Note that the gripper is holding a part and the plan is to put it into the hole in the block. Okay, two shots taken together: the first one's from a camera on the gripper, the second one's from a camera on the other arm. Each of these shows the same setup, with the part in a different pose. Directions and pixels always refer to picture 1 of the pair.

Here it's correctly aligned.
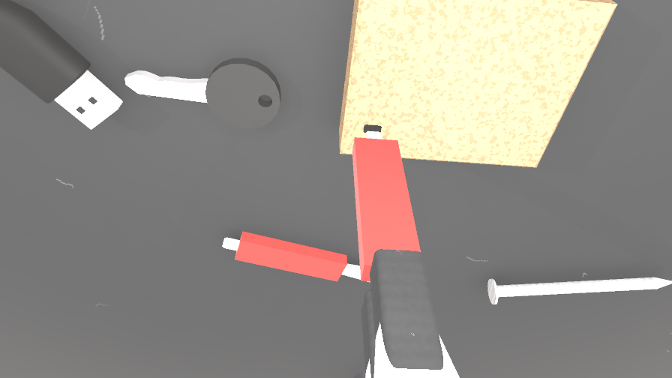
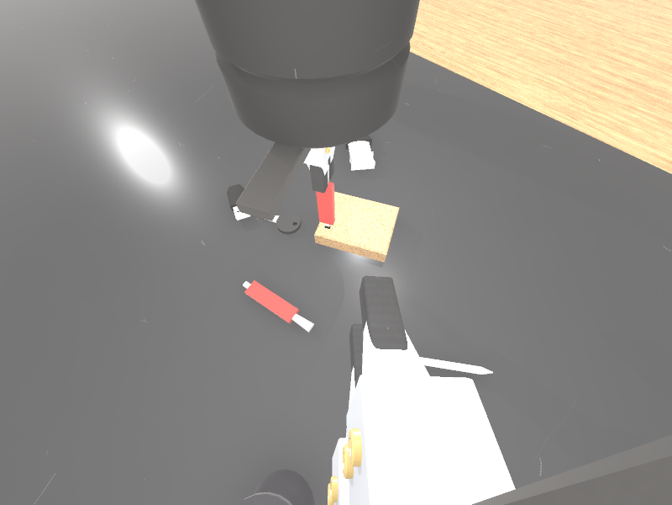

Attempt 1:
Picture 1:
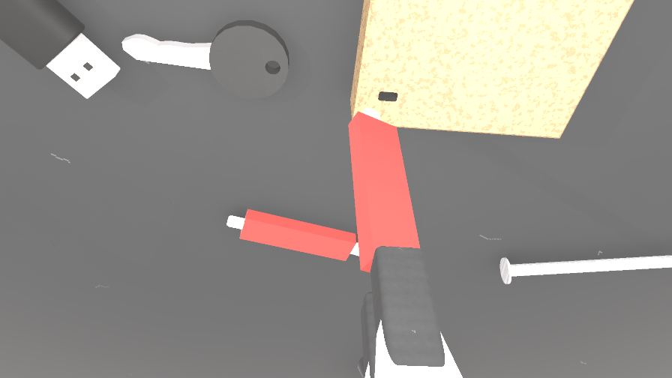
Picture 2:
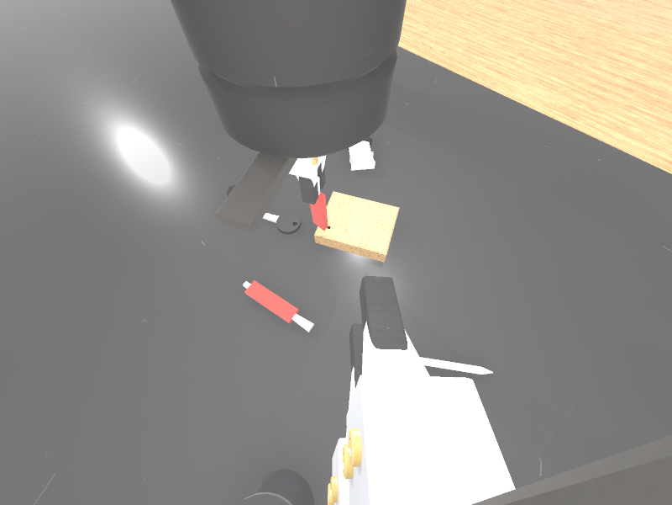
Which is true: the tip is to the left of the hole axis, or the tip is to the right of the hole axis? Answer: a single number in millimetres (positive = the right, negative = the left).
-5.0
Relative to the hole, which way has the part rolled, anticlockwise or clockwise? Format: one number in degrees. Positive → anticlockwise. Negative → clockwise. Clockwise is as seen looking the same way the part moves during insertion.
-23
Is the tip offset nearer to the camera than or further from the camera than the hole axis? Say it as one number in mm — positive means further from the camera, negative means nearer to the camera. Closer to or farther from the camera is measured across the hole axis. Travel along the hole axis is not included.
2.2
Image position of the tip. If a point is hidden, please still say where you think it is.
(370, 111)
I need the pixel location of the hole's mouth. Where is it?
(387, 96)
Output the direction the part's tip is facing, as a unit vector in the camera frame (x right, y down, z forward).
[-0.04, -0.75, 0.67]
